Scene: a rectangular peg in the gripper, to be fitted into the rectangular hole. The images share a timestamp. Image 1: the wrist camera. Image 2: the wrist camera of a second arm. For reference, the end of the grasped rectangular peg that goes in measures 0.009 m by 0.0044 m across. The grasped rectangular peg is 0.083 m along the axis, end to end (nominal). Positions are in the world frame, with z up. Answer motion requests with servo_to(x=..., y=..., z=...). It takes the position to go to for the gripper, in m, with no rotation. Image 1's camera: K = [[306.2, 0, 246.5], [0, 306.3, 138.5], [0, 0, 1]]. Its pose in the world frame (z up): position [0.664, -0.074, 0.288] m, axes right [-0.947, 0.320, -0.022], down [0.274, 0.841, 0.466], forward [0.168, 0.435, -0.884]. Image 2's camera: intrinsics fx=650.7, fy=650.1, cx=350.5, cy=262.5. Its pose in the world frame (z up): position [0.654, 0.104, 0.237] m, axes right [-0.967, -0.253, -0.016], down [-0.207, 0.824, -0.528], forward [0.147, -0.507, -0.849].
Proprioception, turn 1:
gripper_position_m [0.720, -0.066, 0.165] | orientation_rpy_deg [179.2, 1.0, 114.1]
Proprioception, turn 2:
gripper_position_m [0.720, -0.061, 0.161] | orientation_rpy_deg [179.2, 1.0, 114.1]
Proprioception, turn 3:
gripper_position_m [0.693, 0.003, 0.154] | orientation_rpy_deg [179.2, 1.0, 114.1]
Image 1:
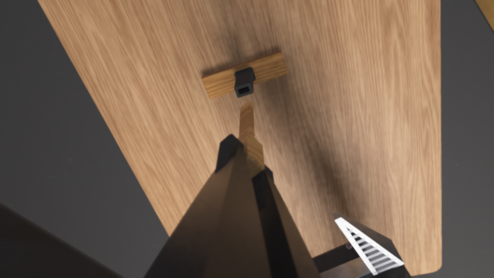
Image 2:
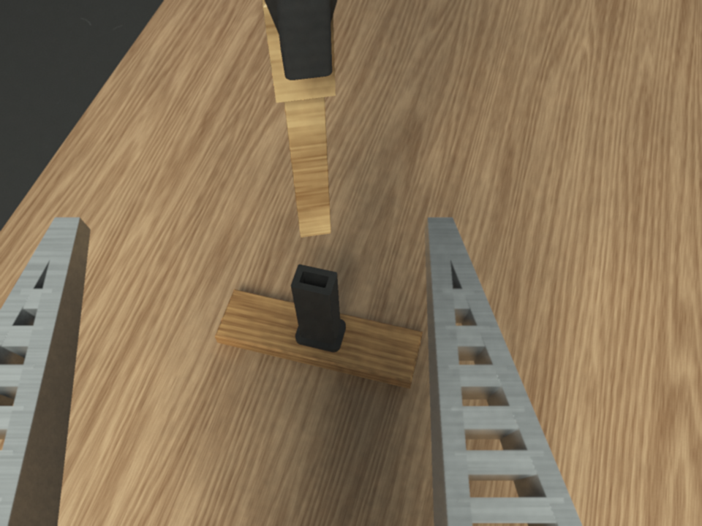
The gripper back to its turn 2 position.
servo_to(x=0.720, y=-0.061, z=0.161)
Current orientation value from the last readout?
[179.2, 1.0, 114.1]
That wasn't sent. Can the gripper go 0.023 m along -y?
servo_to(x=0.693, y=-0.020, z=0.154)
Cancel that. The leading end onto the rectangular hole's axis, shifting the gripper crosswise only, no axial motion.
servo_to(x=0.696, y=0.002, z=0.154)
